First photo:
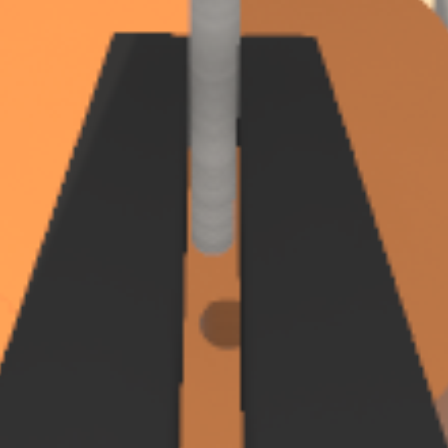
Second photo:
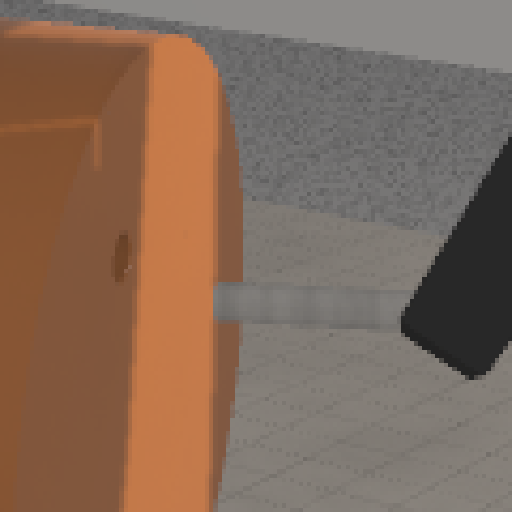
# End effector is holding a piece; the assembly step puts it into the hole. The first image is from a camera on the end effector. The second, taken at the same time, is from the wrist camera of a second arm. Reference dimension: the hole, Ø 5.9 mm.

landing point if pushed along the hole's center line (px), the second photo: (125, 289)
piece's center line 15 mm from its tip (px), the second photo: (349, 308)
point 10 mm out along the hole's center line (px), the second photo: (208, 268)
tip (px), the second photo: (218, 301)
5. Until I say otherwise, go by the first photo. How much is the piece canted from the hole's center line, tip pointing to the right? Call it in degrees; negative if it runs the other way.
0.0
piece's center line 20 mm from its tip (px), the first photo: (213, 138)
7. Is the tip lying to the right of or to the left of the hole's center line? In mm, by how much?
1.7 mm left
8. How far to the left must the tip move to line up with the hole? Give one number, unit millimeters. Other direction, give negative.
-1.7
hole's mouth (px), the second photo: (122, 258)
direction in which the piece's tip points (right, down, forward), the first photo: [0.04, 0.65, 0.75]
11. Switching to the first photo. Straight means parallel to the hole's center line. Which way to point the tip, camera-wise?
Toward the camera.
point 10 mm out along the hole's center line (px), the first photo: (228, 274)
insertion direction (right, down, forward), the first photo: [0.03, 0.71, 0.71]
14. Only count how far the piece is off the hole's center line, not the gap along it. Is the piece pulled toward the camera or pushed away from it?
pushed
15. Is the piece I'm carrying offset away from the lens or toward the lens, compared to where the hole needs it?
It's offset away from the lens.
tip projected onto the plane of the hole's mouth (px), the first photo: (212, 288)
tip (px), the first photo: (212, 235)
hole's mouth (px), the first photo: (227, 322)
